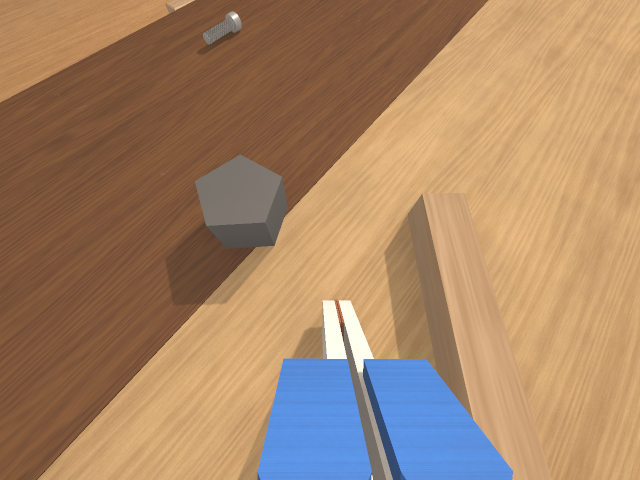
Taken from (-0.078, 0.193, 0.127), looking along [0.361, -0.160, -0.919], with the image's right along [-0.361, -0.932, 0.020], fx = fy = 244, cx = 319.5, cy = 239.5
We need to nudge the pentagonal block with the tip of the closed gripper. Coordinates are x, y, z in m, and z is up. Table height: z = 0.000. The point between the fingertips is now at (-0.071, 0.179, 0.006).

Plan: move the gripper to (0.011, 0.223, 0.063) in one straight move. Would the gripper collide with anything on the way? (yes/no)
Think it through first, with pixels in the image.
Path of the gripper's tip: (335, 317) to (143, 120)
Height above the table: 0.006 m to 0.063 m
Nothing is in the way.
Answer: no
